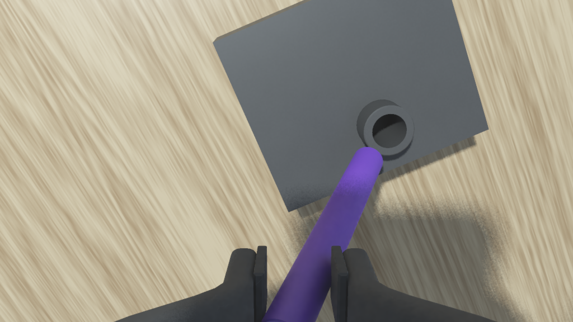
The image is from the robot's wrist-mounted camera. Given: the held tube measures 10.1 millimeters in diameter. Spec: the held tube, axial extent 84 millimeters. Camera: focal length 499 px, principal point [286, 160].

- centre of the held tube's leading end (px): [368, 160]
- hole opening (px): [389, 131]
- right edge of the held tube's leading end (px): [382, 163]
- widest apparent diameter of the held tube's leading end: 30 px
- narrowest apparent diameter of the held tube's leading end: 26 px
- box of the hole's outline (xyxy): [372, 113, 406, 148]
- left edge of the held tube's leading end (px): [353, 157]
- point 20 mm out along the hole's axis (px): [408, 146]
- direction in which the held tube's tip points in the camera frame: [0.35, -0.43, 0.83]
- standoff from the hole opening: 3 mm
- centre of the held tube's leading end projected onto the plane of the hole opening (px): [365, 157]
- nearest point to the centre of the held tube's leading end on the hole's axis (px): [392, 133]
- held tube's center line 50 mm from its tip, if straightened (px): [417, 219]
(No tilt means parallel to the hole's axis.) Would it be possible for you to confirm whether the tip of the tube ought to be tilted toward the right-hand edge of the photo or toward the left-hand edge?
It ought to be tilted toward the left-hand edge.
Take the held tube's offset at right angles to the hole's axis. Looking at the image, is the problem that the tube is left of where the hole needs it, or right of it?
It's left of it.
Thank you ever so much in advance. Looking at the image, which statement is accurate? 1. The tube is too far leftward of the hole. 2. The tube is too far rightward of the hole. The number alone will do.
1
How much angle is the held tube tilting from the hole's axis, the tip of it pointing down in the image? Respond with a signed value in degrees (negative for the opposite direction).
-10
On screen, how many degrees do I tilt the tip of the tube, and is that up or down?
10°, down
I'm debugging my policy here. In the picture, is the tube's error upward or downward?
Downward
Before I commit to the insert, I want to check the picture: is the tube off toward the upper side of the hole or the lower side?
It's off toward the lower side in the picture.
